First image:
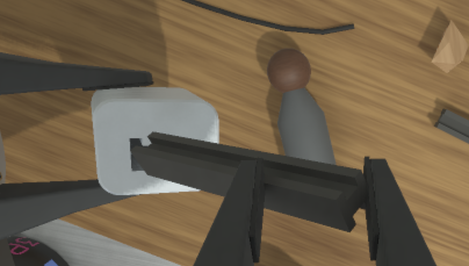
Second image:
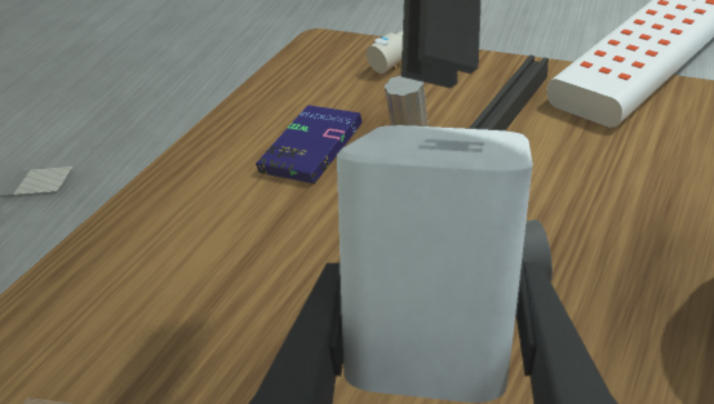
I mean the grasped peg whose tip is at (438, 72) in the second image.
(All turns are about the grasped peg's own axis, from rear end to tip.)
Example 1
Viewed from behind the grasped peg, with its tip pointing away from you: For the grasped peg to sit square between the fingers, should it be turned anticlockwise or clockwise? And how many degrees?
29° clockwise
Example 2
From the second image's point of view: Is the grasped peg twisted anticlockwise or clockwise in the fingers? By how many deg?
29° clockwise
